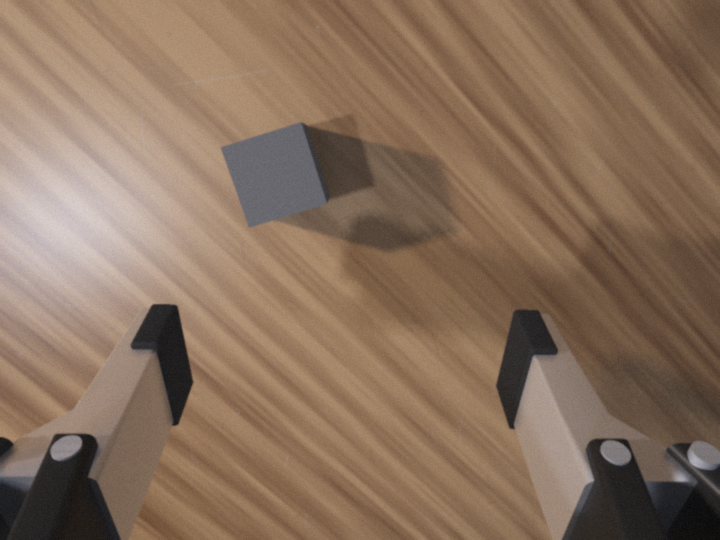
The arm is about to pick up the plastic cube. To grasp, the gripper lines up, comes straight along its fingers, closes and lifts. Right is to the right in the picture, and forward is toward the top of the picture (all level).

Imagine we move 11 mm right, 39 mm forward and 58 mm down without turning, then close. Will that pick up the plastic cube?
No.
